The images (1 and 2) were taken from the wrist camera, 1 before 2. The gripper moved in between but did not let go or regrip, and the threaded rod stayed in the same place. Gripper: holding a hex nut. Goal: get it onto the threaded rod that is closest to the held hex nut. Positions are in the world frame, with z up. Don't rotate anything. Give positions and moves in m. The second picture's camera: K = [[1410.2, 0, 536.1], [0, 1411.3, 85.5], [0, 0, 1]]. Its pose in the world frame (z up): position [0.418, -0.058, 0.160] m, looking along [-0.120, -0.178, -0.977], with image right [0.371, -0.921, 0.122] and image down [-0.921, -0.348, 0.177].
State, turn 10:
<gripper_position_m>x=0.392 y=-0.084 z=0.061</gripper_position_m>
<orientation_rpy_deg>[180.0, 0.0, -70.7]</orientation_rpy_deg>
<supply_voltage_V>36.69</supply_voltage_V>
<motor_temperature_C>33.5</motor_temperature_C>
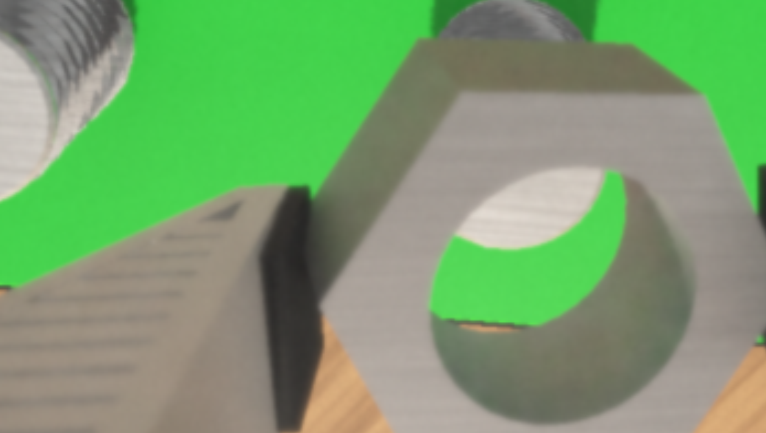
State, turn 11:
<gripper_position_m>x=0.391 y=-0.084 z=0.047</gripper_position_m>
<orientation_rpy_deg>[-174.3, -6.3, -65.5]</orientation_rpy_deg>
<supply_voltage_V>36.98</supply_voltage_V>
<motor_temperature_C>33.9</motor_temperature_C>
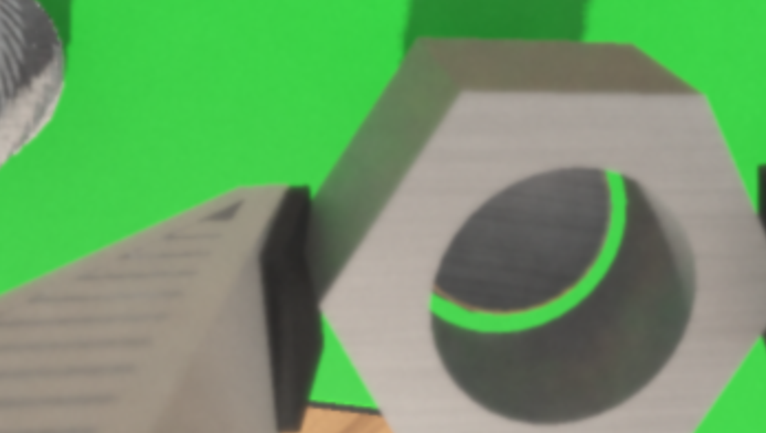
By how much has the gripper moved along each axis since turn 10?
x=-0.001 y=0.000 z=-0.014
